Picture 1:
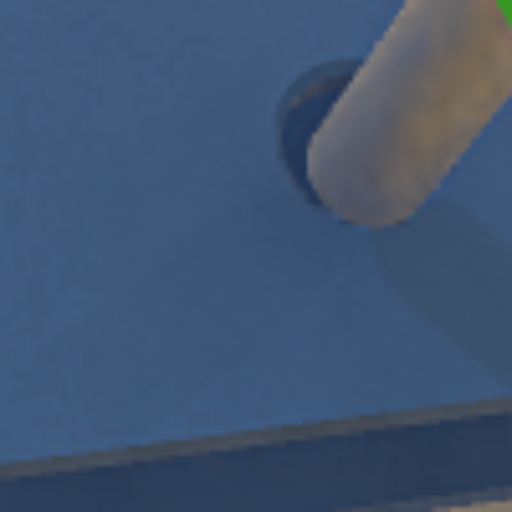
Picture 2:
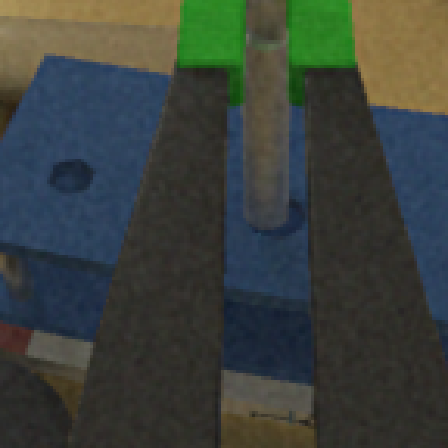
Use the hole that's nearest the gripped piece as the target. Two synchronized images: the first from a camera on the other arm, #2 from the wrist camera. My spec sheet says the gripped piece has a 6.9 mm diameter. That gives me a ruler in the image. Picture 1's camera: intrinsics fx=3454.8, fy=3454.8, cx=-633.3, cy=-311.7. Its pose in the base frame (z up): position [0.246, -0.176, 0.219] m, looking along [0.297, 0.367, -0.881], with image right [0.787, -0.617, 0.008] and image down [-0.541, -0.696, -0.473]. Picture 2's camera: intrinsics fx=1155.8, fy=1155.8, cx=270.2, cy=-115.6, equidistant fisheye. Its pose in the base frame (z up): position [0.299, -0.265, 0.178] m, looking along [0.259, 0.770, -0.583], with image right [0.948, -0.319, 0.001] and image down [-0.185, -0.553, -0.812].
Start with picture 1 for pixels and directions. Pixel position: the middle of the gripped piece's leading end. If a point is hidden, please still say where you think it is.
[364, 173]
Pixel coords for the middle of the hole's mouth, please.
[363, 142]
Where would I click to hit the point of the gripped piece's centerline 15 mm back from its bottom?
[438, 74]
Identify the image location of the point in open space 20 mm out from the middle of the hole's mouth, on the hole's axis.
[462, 7]
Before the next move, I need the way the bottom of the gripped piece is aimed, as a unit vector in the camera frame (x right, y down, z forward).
[-0.01, 0.47, 0.88]
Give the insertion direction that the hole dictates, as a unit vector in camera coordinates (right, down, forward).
[-0.01, 0.47, 0.88]
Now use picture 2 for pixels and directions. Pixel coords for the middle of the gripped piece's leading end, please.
[266, 215]
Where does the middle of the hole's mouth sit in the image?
[277, 213]
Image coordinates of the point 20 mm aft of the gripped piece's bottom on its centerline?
[266, 130]
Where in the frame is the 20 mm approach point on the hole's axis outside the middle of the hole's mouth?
[278, 129]
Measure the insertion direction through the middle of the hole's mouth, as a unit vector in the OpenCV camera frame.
[0.00, 0.81, 0.58]
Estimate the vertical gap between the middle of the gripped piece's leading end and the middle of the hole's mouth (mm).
2.3 mm
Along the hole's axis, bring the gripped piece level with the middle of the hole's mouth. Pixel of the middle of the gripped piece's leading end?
[266, 224]
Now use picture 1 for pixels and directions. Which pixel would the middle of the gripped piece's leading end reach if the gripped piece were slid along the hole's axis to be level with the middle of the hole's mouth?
[353, 187]
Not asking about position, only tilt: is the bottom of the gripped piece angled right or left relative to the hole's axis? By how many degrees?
0°
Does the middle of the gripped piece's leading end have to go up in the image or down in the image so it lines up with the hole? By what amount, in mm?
Up, 2.7 mm
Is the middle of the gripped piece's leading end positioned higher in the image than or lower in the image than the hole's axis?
Lower
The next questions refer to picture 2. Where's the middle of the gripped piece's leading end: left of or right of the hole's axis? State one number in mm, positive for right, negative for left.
-1.8
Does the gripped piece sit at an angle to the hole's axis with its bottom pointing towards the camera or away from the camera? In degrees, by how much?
0°
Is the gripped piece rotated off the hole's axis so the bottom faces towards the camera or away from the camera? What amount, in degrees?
0°
